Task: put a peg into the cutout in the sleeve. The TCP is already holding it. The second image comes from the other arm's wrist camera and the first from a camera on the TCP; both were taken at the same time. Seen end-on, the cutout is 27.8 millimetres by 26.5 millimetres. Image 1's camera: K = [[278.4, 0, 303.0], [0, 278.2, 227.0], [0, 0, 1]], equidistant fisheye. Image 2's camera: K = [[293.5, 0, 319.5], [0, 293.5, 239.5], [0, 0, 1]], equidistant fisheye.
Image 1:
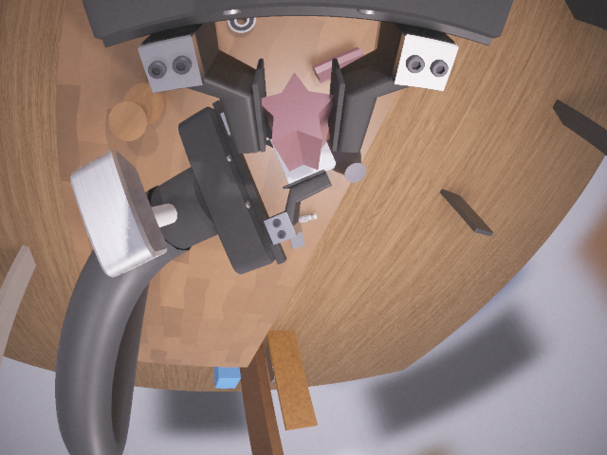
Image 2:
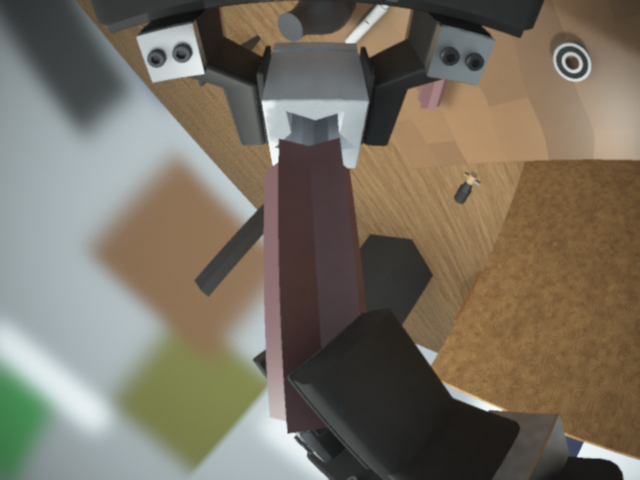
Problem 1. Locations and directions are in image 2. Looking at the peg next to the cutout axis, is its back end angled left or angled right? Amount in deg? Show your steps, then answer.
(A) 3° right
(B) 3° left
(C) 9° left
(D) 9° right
Tip at (308, 162)
50 mm back along its center line: (318, 334)
If it were straight, that would be at (307, 334)
The difference has a component of 11.1 px right
At about 4.19 px/mm, that's 11.1 / 4.19 = 2.6 mm
Its back end leans asin(2.6 / 50) = 3° that way, so its tip points left
Answer: A
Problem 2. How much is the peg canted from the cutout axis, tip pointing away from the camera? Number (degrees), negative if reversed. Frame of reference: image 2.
-3
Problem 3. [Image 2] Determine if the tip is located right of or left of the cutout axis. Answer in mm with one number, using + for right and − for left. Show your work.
Tip at (308, 162), cutout at (315, 138)
Gap along the axis ≈ 10.0 mm
Pushed straight in, it lands at (308, 138)
Its miss has a component of 6.6 px left
Scale that way ≈ 3.1 px/mm
Offset = 6.6 / 3.1 = 2.1 mm
Answer: -2.1
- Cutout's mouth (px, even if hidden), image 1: (302, 150)
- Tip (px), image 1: (303, 151)
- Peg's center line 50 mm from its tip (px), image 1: (298, 126)
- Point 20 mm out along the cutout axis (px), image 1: (300, 145)
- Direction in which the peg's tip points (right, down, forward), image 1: [0.03, -0.06, 1.00]
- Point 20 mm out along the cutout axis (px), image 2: (315, 188)
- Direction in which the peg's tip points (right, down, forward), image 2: [-0.06, -0.93, 0.35]
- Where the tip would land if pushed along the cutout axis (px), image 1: (304, 153)
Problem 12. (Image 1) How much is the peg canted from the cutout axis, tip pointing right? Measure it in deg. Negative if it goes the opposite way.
-2
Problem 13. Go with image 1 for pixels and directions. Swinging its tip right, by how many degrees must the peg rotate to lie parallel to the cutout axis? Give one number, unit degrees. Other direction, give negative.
+2
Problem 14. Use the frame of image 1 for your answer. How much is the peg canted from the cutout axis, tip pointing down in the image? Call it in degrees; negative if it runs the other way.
+4
